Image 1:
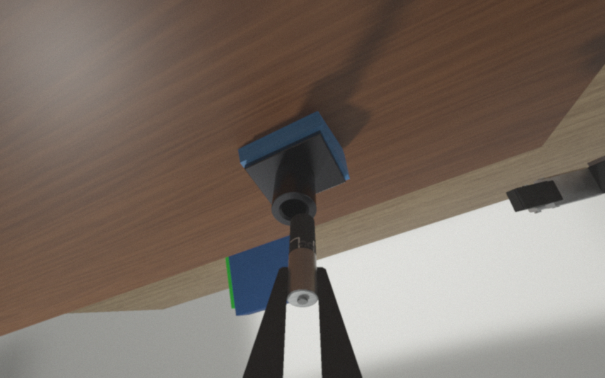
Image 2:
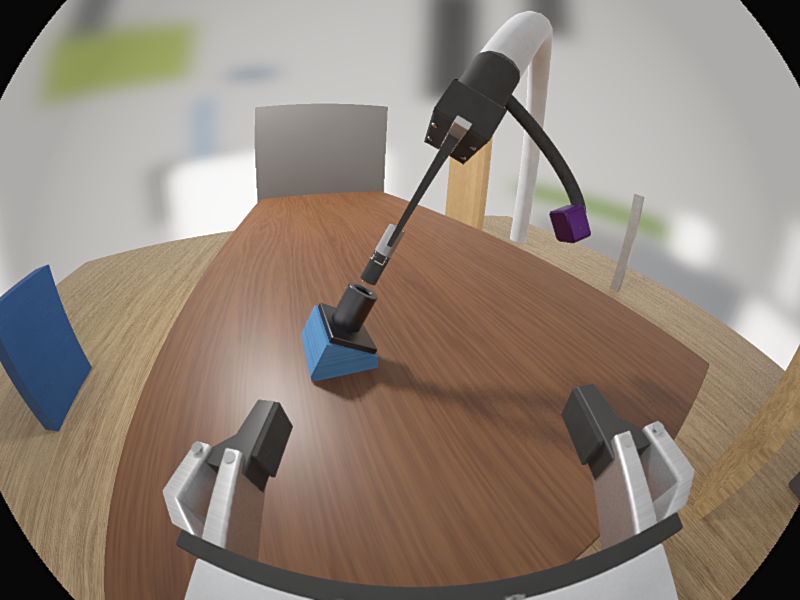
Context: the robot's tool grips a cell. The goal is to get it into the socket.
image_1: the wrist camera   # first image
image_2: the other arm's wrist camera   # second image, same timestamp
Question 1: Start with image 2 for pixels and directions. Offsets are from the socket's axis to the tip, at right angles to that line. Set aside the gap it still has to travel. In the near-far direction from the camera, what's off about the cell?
It's too near the camera.
